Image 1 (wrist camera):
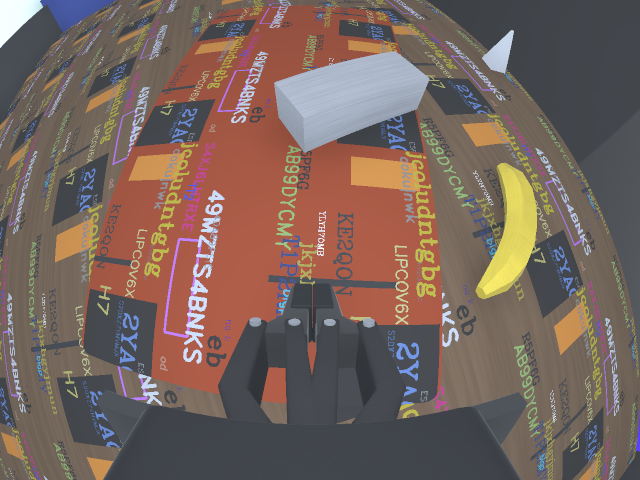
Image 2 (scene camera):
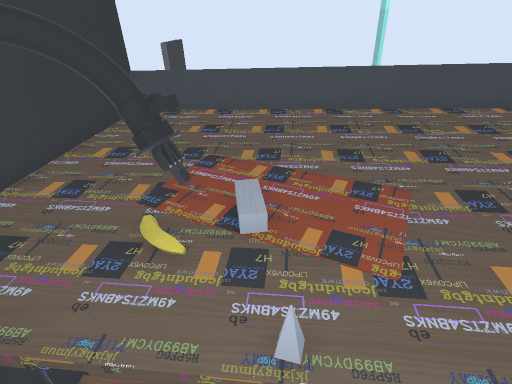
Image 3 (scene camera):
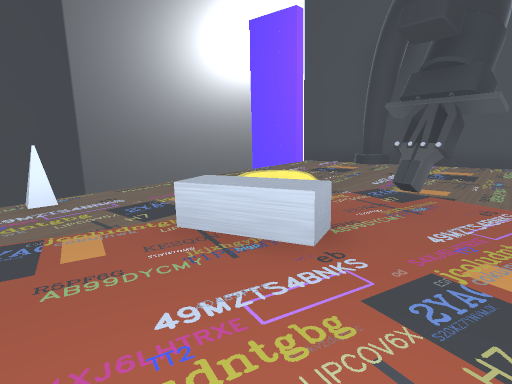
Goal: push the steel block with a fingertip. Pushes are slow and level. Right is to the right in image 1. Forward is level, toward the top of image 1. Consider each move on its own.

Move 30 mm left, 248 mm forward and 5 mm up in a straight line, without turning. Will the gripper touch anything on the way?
Yes

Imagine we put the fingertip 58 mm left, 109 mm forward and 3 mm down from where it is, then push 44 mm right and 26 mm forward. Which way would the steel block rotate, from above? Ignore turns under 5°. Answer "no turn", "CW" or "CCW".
no turn

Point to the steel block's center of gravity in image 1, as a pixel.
(354, 94)

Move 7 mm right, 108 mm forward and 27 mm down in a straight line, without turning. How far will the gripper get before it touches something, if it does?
About 61 mm

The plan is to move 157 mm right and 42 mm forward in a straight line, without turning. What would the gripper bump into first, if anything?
The banana
